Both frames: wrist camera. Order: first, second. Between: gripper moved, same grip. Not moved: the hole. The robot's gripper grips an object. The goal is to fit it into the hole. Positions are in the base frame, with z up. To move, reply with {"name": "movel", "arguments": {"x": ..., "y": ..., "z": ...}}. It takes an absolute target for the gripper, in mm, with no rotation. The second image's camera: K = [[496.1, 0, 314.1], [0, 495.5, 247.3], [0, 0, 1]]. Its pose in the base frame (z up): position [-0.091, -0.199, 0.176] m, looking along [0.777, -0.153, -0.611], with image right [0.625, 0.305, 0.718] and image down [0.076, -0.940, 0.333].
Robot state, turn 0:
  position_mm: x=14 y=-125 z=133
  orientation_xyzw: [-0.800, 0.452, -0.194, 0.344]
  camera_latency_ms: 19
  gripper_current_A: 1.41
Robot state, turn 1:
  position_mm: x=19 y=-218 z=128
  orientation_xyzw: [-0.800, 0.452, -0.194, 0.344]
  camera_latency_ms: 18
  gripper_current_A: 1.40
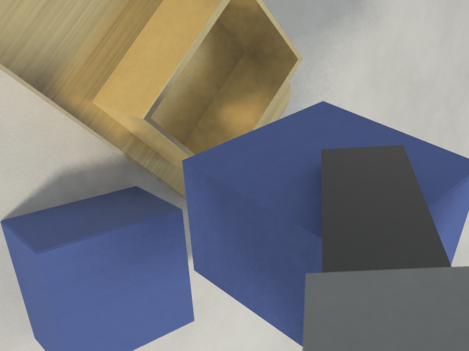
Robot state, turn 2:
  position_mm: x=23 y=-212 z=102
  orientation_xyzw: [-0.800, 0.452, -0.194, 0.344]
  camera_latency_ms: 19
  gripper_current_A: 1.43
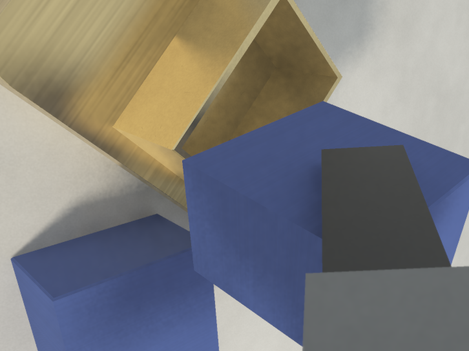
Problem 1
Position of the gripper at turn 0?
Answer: x=14 y=-125 z=133
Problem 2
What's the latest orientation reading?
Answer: [-0.800, 0.452, -0.194, 0.344]
